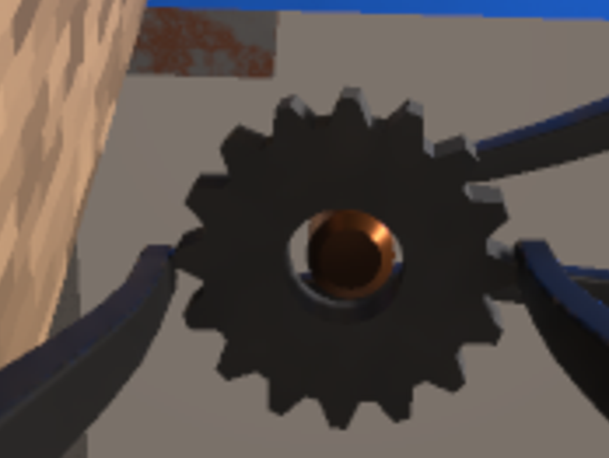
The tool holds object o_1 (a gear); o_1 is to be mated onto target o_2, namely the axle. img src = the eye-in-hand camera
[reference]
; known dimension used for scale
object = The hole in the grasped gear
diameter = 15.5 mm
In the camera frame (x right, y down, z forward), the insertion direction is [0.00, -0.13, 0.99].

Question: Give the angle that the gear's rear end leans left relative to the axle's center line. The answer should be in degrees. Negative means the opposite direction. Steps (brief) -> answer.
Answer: Leading end at [347, 248]
10 mm back along its center line: [342, 271]
If it were straight, that would be at [347, 268]
The difference has a component of 4.7 px left
At about 7.82 px/mm, that's 4.7 / 7.82 = 0.6 mm
Its rear end leans asin(0.6 / 10) = 3° that way, so its leading end points right
Answer: 3

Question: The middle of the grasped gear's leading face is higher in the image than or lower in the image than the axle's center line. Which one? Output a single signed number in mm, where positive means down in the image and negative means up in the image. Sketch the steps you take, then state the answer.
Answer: Leading end at [347, 248], axle at [350, 259]
Gap along the axis ≈ 11.3 mm
Pushed straight on, it lands at [346, 227]
Its miss has a component of 31.8 px up in the image
Scale that way ≈ 6.8 px/mm
Offset = 31.8 / 6.8 = 4.7 mm
Answer: -4.7

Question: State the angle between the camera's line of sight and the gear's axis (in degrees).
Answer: 17

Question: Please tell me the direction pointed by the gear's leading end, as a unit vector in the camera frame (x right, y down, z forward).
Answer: [0.06, -0.17, 0.98]

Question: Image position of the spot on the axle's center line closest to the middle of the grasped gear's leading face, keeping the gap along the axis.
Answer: [351, 281]

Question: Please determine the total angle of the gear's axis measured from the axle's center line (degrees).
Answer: 4
